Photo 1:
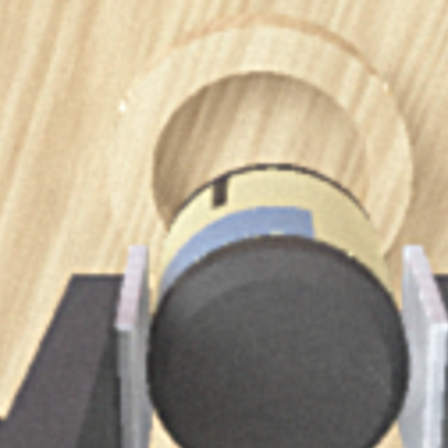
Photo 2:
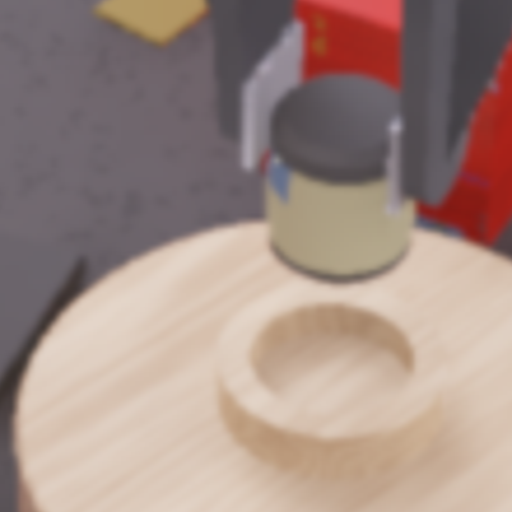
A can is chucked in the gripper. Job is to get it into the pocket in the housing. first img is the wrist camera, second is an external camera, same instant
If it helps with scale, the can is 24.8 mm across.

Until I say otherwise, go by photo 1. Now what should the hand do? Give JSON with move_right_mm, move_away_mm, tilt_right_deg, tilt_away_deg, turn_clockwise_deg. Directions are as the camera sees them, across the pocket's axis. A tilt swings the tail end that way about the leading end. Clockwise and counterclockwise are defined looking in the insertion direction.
{"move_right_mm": -0.8, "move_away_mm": -1.1, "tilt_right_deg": 0, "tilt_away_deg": 0, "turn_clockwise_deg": 0}
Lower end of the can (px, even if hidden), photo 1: (270, 261)
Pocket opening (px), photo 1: (259, 177)
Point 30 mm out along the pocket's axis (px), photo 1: (263, 263)
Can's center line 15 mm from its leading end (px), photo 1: (274, 316)
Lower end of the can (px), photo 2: (338, 245)
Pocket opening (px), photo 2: (332, 357)
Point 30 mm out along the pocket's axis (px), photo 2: (337, 227)
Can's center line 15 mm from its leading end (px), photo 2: (341, 178)
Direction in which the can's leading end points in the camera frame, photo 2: [0.02, 0.81, 0.59]
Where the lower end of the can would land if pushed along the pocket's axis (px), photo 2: (334, 362)
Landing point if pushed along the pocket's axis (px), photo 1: (265, 185)
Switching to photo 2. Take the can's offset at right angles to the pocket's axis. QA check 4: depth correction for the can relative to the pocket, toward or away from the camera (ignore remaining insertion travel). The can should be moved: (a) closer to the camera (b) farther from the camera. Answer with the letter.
b
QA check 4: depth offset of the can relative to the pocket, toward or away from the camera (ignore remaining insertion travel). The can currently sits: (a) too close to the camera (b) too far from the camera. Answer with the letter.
a
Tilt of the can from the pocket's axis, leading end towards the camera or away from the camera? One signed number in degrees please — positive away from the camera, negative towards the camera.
0
